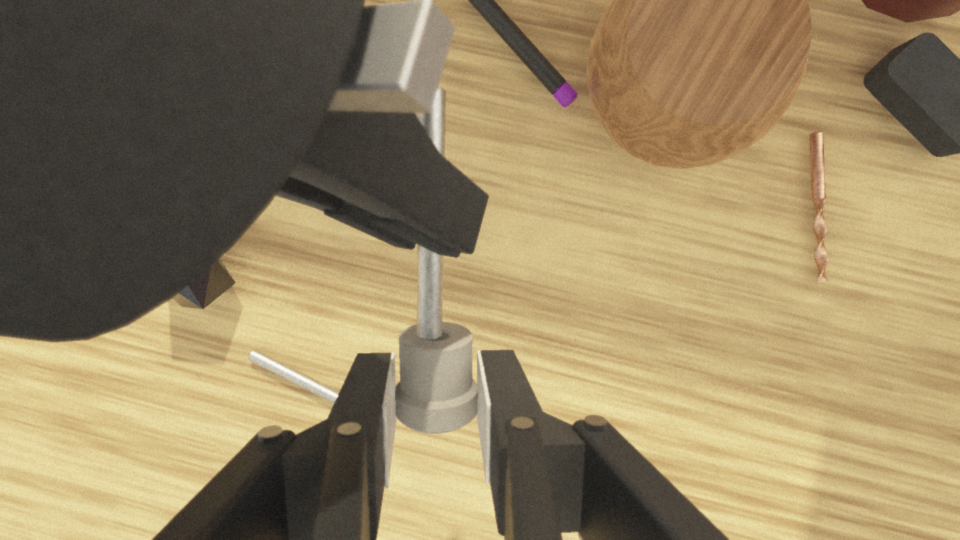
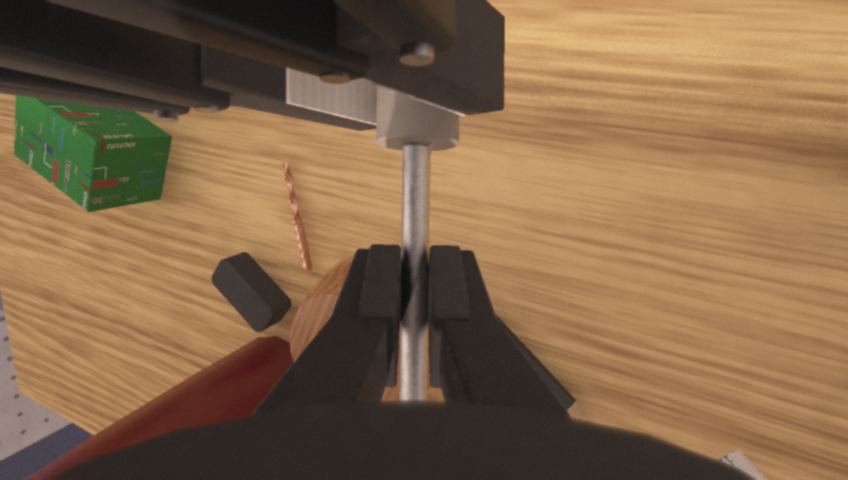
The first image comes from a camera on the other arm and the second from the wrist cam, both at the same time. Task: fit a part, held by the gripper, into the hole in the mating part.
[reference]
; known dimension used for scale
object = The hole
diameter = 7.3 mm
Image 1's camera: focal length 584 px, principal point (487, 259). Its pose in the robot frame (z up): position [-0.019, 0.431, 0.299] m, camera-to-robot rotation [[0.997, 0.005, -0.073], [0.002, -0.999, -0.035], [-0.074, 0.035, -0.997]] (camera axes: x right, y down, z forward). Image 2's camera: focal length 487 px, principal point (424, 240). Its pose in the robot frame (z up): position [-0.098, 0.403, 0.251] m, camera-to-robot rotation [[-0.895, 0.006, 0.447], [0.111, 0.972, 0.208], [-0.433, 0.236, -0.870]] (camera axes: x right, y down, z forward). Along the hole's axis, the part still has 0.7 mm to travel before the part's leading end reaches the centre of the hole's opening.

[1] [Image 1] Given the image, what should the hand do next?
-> Tilt the part's rear end 2 degrees closer to the camera, pivoting on its tip. Shift the part 1.6 mm right and 2.5 mm farther from the camera. Then slide it straight in.
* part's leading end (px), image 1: (429, 336)
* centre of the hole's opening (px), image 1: (435, 334)
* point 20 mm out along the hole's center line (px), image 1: (434, 263)
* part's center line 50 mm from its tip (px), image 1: (431, 143)
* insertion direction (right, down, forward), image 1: [-0.01, 0.96, 0.27]
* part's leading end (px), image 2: (416, 145)
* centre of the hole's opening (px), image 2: (417, 144)
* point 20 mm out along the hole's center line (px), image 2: (416, 227)
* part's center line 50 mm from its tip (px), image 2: (413, 355)
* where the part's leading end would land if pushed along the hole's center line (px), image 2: (416, 142)
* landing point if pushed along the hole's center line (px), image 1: (429, 338)
